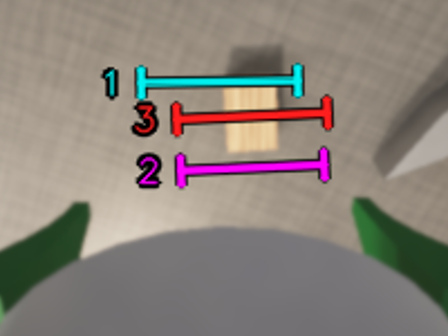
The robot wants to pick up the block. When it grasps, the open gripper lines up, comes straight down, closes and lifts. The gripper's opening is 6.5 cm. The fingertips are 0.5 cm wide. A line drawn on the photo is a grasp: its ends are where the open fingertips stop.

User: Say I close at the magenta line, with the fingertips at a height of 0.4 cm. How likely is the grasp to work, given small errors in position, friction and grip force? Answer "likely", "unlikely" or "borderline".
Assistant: unlikely
